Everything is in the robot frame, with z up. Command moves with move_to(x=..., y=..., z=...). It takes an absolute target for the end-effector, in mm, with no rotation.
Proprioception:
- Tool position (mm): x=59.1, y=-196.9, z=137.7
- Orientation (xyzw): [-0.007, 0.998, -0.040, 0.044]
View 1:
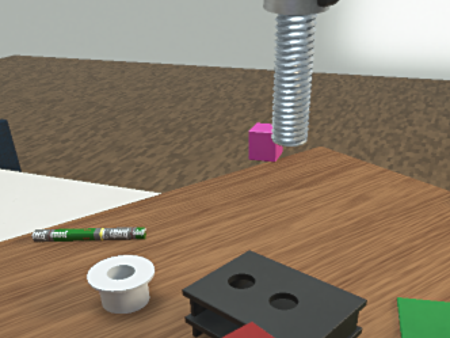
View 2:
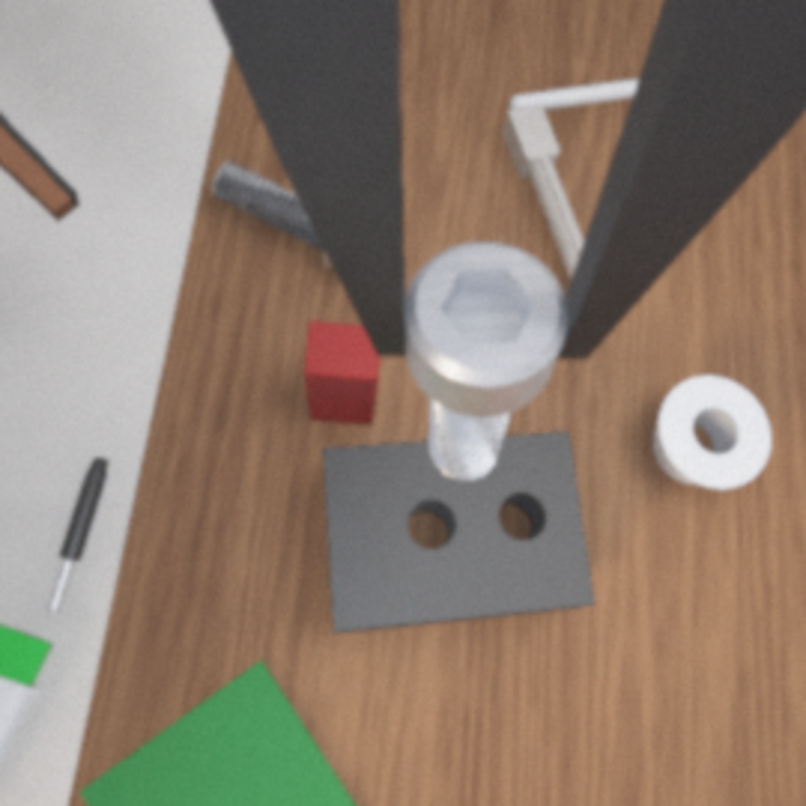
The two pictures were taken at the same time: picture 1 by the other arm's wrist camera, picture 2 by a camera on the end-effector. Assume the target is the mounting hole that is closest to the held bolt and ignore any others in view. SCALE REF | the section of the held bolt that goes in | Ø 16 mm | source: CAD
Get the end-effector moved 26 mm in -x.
move_to(x=33.1, y=-196.9, z=137.7)

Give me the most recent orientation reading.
[-0.007, 0.998, -0.040, 0.044]
